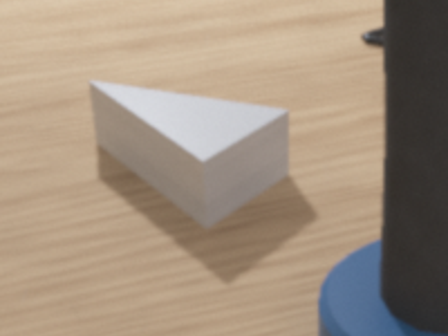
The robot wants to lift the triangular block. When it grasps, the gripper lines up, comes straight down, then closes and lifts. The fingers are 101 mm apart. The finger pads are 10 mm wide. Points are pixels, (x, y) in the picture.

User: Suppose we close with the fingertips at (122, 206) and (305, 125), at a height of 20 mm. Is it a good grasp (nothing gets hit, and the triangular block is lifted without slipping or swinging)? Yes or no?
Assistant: Yes
